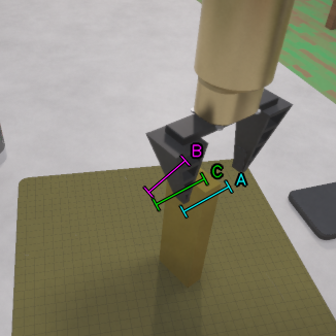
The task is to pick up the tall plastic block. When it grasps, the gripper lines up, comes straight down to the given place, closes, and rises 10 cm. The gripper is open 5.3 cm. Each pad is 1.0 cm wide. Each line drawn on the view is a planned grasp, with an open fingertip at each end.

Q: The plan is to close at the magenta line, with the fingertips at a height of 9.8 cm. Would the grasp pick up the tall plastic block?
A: No
